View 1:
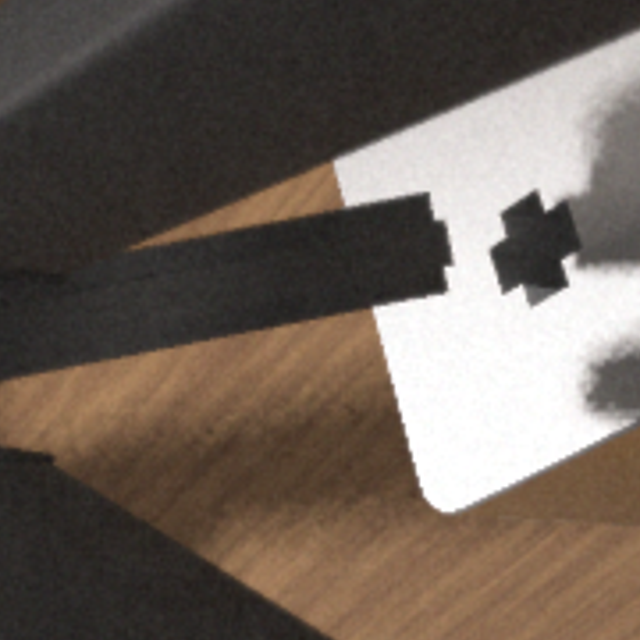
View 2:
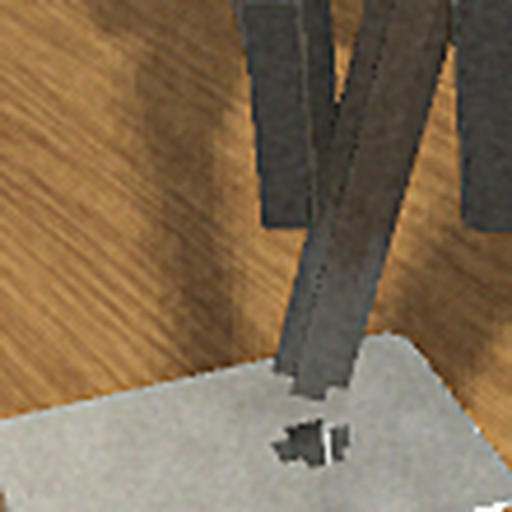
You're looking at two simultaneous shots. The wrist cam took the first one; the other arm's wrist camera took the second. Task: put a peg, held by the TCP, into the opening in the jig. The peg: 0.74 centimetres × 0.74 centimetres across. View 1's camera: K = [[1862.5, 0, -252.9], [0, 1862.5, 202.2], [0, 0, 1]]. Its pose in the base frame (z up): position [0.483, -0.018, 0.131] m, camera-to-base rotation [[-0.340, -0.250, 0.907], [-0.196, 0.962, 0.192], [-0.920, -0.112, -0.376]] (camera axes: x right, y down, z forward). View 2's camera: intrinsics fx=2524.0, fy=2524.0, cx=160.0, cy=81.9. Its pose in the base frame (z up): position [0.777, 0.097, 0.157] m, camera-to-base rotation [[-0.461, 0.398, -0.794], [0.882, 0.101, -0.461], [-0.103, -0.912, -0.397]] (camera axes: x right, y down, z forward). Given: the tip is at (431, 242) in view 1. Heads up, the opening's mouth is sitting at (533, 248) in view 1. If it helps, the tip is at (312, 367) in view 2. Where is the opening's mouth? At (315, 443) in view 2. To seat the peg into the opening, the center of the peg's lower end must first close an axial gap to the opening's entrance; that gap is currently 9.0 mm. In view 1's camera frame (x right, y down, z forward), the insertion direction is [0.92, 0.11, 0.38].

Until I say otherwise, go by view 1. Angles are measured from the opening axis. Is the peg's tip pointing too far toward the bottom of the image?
No
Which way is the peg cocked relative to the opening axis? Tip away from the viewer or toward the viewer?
Toward
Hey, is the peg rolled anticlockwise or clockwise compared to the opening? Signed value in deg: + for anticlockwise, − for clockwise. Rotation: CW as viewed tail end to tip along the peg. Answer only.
-25.9
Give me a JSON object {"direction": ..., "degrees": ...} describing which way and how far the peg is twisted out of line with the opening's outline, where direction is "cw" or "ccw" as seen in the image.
{"direction": "cw", "degrees": 25.9}
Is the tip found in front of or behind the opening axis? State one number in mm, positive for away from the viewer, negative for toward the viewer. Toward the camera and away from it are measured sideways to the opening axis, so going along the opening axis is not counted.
+0.7
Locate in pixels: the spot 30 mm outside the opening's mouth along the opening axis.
(198, 203)
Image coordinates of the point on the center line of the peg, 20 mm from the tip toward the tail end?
(161, 295)
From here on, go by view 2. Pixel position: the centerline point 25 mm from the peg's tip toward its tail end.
(356, 205)
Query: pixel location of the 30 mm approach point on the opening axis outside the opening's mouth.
(290, 167)
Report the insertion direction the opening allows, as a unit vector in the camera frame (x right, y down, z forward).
[0.10, 0.91, 0.40]
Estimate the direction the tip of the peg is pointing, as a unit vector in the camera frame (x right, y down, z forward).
[-0.11, 0.66, 0.75]
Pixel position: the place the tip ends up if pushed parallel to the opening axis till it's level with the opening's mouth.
(319, 447)
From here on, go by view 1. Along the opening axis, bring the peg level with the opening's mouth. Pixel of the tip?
(525, 254)
